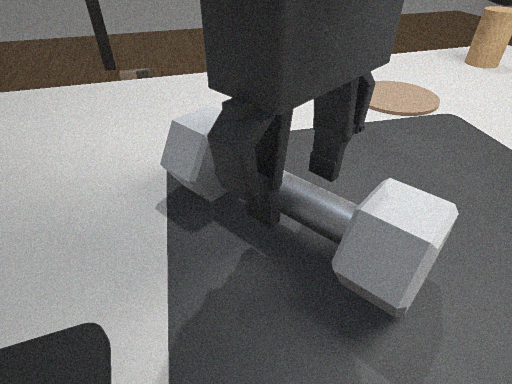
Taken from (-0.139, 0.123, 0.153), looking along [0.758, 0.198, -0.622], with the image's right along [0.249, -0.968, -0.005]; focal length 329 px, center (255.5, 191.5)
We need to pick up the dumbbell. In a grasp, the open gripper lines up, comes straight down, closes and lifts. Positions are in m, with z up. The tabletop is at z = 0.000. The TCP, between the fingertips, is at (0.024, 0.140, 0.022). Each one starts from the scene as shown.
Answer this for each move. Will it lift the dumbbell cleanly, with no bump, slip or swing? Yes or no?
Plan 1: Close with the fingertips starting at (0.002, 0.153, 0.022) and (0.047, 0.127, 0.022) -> Yes
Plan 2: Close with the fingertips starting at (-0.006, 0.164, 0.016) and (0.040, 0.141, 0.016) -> Yes
